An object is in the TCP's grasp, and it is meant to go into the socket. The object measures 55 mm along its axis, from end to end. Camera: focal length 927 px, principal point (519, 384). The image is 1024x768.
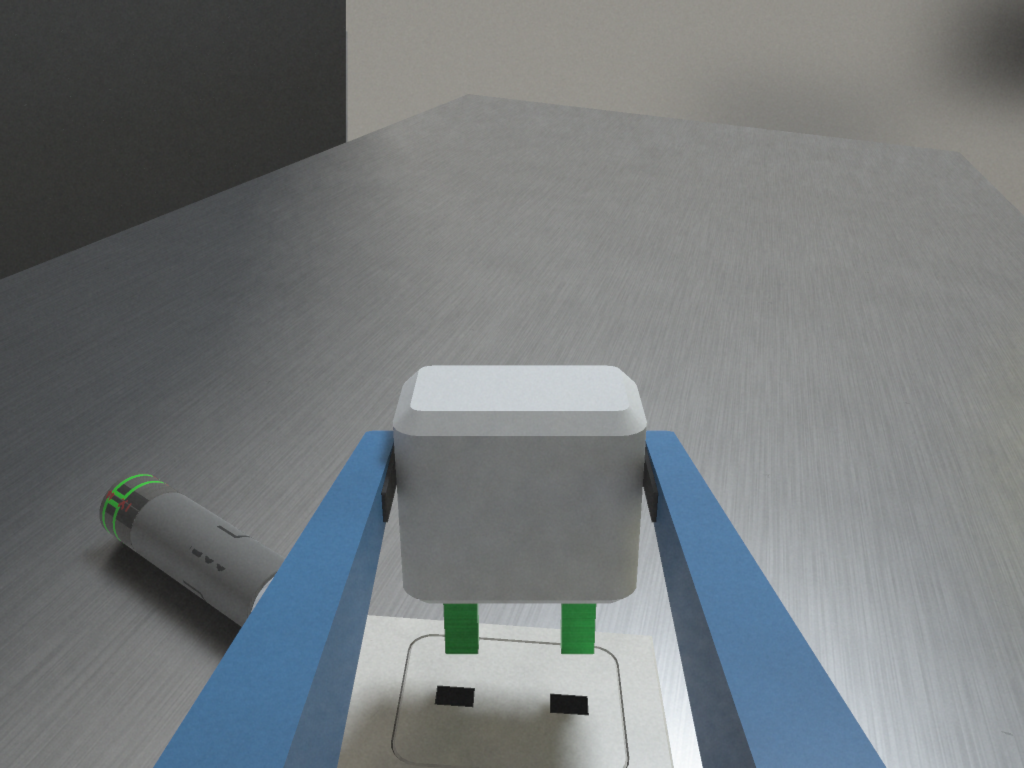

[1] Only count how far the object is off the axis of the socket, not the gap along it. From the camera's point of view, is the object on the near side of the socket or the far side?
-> The far side.

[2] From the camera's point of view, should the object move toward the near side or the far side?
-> Toward the near side.

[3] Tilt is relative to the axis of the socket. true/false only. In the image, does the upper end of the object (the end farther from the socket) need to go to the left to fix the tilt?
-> false

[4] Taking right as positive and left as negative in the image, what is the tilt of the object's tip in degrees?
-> 5°
